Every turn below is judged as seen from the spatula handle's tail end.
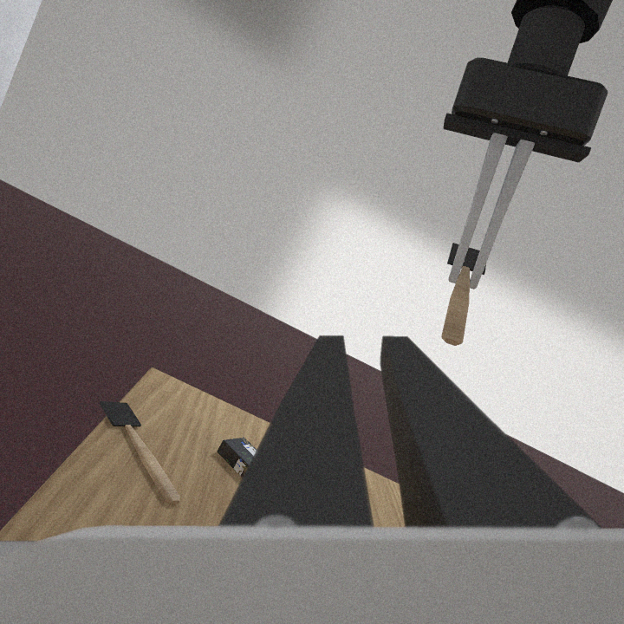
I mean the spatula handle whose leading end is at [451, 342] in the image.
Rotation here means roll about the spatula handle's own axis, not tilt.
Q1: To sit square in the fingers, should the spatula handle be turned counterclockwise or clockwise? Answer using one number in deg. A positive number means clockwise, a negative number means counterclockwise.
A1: 0

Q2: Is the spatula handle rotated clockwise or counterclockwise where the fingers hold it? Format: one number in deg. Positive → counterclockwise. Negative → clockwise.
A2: 0
